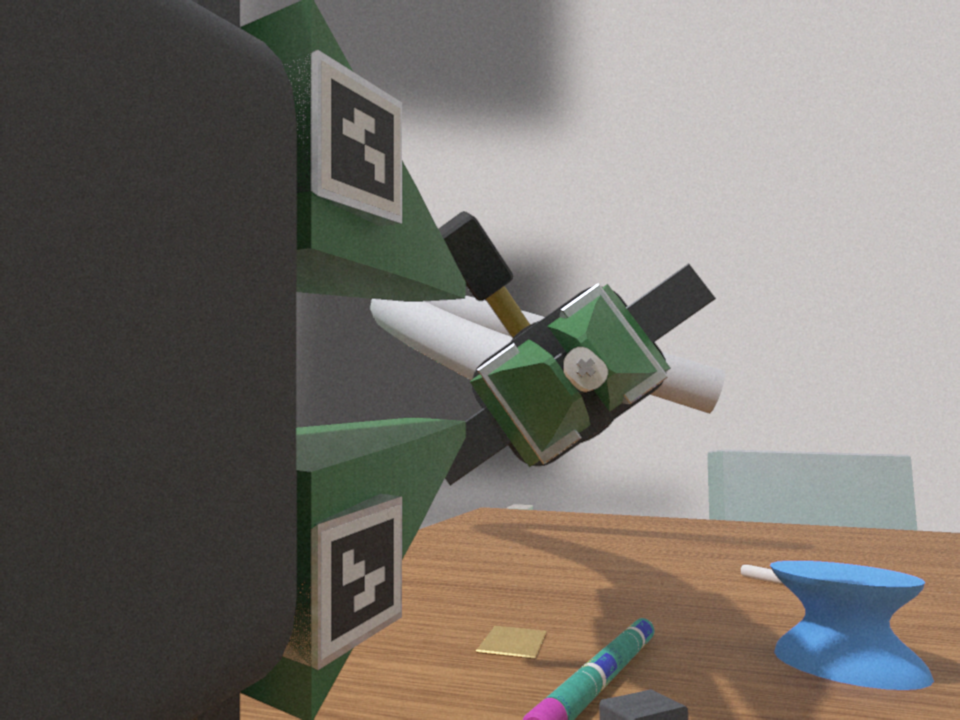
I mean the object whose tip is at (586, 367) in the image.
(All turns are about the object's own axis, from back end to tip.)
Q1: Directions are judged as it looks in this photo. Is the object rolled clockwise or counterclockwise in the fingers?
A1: Counterclockwise
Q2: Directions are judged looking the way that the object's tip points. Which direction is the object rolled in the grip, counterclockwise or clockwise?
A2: Clockwise
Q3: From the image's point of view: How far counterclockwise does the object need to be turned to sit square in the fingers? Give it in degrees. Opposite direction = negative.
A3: -12
